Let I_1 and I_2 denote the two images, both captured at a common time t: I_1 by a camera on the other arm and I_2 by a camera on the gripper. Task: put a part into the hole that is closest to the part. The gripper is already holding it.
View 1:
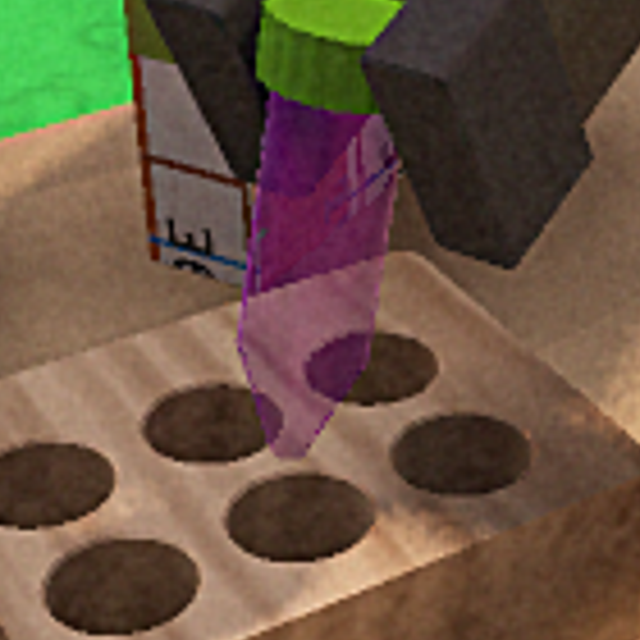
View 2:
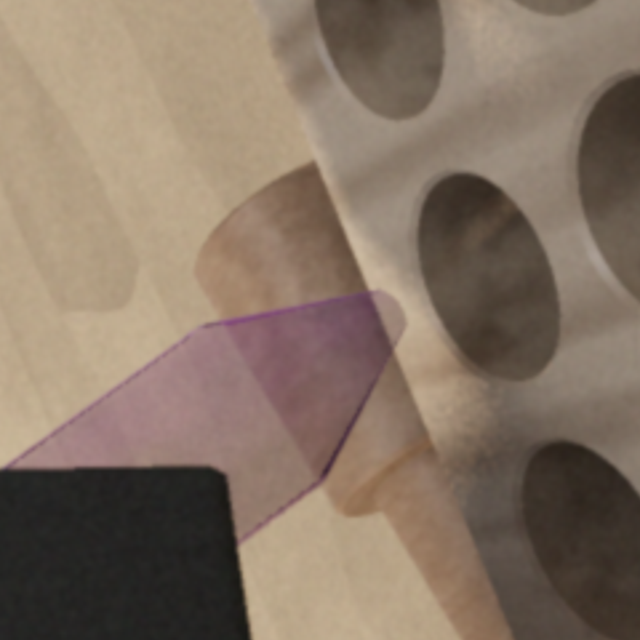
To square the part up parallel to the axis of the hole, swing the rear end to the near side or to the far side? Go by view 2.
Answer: Far side
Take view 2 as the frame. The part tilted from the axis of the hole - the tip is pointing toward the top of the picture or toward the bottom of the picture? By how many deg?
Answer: Up, 13°
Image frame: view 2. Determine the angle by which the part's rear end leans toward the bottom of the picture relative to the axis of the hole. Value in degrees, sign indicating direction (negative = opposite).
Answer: 13
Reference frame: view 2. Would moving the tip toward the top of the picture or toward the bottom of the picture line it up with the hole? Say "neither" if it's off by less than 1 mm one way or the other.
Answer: neither
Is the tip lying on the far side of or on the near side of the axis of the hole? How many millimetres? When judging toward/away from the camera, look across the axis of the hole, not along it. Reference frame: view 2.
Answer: Near side, 0.9 mm
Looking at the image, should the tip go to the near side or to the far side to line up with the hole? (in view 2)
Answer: Far side
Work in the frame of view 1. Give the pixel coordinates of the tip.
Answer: (287, 452)
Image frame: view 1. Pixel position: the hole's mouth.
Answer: (300, 514)
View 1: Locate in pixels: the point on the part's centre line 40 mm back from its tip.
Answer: (342, 83)
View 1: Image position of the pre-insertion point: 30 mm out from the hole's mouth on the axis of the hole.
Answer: (283, 267)
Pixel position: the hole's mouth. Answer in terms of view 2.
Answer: (480, 281)
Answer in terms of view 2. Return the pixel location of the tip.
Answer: (388, 310)
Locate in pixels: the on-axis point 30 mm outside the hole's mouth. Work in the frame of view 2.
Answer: (91, 440)
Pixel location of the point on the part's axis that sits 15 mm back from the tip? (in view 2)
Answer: (219, 434)
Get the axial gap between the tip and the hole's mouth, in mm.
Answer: 7.6 mm
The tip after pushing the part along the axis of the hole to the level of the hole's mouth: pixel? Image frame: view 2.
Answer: (484, 271)
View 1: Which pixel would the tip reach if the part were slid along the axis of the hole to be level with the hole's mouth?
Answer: (291, 511)
